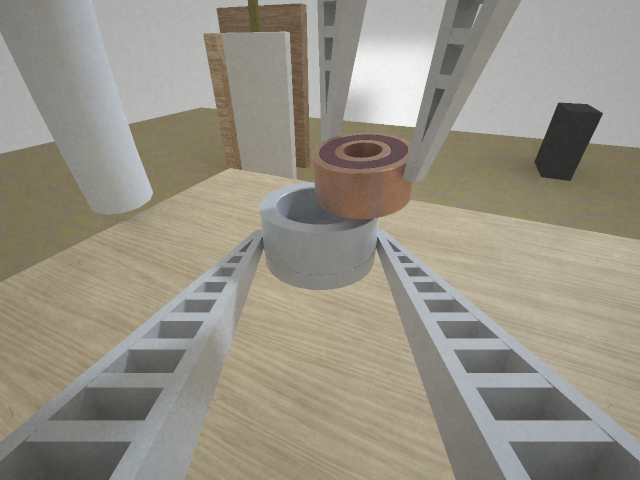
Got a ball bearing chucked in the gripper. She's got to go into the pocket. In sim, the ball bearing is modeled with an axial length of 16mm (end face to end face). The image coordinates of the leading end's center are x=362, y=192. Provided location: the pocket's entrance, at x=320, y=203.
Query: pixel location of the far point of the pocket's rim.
x=322, y=187
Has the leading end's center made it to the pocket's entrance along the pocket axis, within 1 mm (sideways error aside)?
no
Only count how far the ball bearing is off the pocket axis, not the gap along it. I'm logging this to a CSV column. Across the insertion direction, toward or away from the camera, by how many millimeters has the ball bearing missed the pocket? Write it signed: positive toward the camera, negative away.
5
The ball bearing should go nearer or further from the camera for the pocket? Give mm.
Further, 5 mm.
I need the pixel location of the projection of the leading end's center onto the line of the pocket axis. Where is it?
x=320, y=186
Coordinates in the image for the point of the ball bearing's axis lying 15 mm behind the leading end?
x=362, y=151
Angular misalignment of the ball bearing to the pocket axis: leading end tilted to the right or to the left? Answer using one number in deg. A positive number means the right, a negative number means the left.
4
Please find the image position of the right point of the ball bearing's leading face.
x=410, y=190
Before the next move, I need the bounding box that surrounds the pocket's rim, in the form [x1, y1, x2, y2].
[275, 187, 364, 223]
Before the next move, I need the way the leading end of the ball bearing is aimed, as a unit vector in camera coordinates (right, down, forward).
[0.08, 0.79, 0.61]
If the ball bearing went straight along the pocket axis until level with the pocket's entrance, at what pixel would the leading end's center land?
x=361, y=209
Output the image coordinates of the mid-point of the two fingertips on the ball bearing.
x=366, y=161
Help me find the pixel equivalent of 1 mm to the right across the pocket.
2.6
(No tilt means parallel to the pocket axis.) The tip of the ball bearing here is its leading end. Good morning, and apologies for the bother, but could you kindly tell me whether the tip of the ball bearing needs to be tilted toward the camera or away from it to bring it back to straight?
Toward
